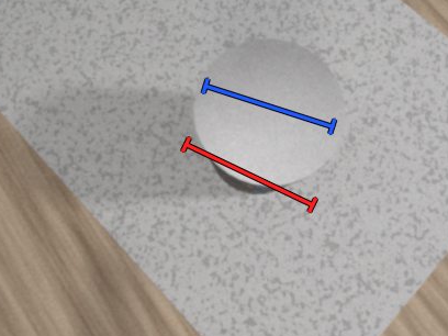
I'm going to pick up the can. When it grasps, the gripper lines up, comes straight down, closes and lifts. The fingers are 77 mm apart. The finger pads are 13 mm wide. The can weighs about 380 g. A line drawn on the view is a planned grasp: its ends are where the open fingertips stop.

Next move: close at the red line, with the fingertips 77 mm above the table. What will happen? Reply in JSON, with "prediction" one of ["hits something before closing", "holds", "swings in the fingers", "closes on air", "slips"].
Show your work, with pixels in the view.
Open fingertips: [186, 144] and [312, 205]
Way in: clear.
The fingers overlap it by 33 mm from their tips.
They meet a corner or a slope.
That's too steep for friction to hold.
Answer: {"prediction": "slips"}
